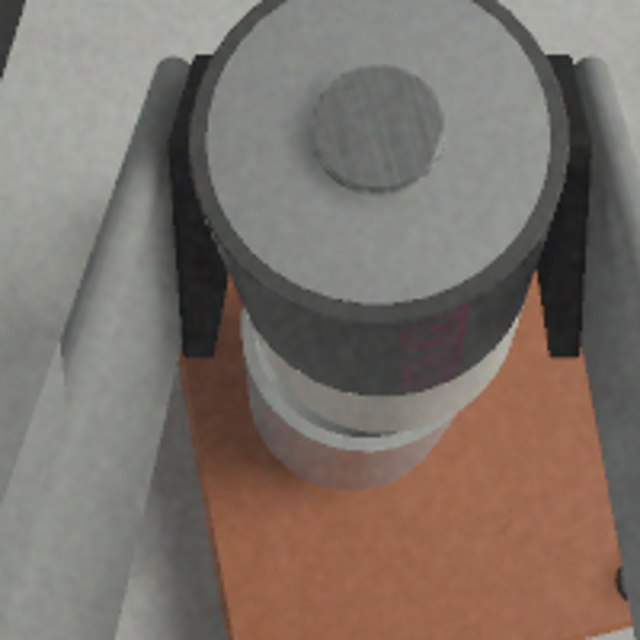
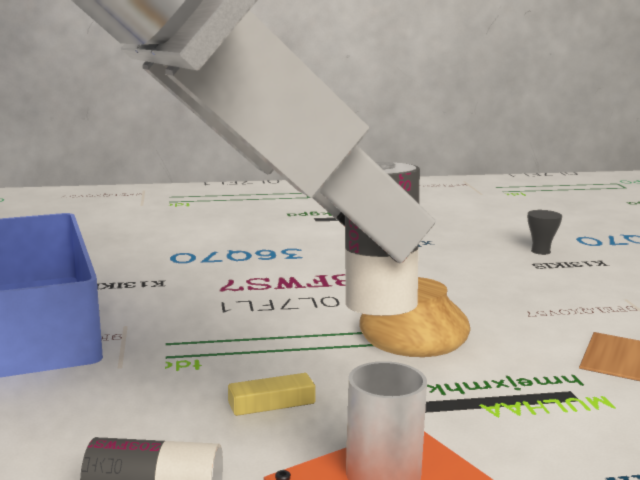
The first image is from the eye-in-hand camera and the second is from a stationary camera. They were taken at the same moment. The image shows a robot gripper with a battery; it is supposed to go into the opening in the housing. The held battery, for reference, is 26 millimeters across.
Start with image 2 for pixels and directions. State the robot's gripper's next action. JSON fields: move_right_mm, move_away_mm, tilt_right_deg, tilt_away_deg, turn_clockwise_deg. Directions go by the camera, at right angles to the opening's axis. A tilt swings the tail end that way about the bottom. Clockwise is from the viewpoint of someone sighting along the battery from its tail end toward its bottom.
{"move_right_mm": 3.5, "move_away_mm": 2.1, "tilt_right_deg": 2, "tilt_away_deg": -4, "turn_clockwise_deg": 0}
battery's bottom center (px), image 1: (386, 297)
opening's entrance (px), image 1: (366, 322)
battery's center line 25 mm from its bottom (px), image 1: (383, 230)
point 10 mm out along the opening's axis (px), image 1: (370, 303)
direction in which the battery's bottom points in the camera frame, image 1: [0.00, 0.40, 0.92]
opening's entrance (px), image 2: (387, 378)
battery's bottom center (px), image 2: (381, 304)
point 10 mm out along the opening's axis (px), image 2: (388, 354)
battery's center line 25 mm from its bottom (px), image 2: (381, 237)
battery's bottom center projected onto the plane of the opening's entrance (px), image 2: (378, 381)
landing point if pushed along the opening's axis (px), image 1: (369, 357)
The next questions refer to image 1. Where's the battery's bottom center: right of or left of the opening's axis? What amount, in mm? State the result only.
0 mm
